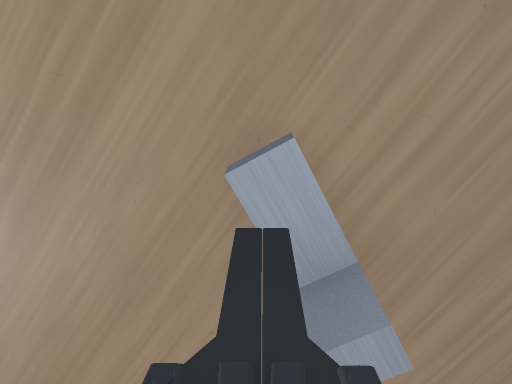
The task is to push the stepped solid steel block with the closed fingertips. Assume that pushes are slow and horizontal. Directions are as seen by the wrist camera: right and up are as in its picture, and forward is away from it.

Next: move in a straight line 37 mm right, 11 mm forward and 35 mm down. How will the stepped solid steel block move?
It slides along with almost no turn.

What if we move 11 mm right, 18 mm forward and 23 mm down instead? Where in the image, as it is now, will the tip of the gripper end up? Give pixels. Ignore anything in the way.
[288, 295]

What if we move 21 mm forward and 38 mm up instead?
[261, 141]

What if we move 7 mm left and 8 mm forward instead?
[242, 240]

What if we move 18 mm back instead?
[264, 253]

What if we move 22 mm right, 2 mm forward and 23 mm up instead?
[326, 177]

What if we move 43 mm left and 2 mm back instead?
[134, 245]

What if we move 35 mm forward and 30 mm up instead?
[260, 164]
